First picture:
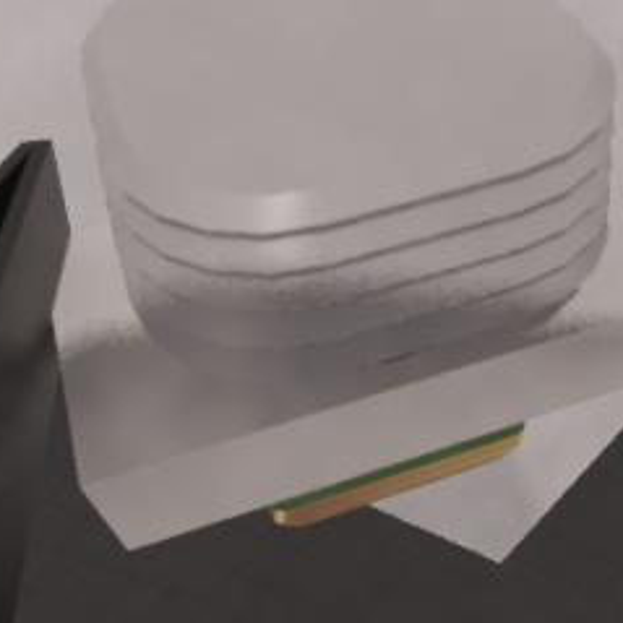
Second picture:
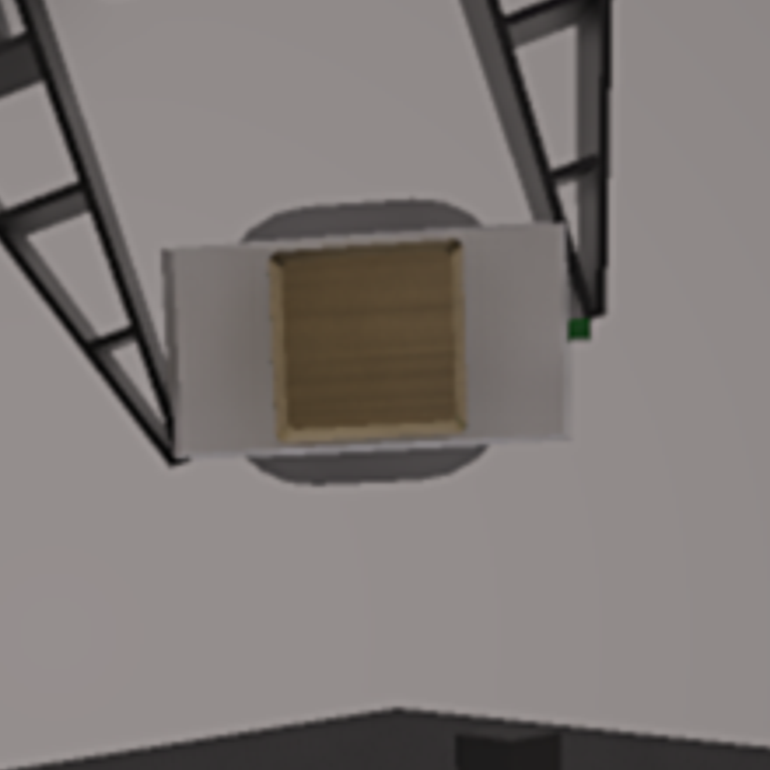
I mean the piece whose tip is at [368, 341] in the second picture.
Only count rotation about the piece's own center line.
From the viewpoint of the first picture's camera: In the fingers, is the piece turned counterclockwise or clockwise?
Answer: Counterclockwise
